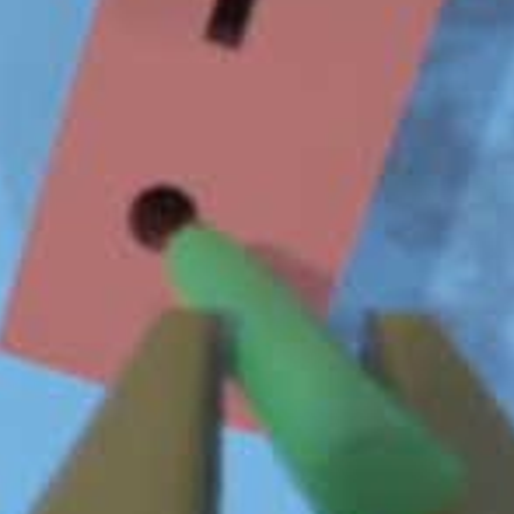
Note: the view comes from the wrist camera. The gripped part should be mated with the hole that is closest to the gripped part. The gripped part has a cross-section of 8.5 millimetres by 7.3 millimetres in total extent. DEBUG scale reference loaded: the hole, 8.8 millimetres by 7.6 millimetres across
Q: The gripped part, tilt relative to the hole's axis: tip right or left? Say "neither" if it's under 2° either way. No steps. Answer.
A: left
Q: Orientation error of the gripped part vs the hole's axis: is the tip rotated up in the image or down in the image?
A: down
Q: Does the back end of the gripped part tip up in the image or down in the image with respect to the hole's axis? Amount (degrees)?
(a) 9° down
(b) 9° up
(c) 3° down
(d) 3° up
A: d
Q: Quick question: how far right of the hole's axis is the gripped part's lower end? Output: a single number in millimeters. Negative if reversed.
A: 4
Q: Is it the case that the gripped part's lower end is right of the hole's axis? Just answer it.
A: yes
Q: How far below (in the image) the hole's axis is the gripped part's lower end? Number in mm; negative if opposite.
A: 1
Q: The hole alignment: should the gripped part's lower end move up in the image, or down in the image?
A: up
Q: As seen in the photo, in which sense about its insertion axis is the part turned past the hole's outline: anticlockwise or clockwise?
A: anticlockwise
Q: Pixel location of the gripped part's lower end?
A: (201, 262)
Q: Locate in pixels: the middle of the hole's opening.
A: (163, 219)
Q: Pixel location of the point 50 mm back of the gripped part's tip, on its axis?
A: (342, 444)
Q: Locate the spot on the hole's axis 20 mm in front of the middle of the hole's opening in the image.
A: (149, 270)
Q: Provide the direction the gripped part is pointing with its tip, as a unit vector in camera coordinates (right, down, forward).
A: [-0.11, -0.31, 0.94]
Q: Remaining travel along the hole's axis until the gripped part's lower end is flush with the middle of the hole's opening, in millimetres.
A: Can't tell exactly from nearly end-on: roughly 1 to 16 mm. A look from the side would help.
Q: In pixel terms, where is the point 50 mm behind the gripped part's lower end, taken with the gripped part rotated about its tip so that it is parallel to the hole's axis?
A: (171, 489)
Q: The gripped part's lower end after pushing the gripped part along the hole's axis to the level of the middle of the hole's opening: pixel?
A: (205, 232)
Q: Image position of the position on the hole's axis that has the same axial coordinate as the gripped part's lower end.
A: (155, 248)
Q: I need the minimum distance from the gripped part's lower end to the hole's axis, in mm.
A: 5 mm
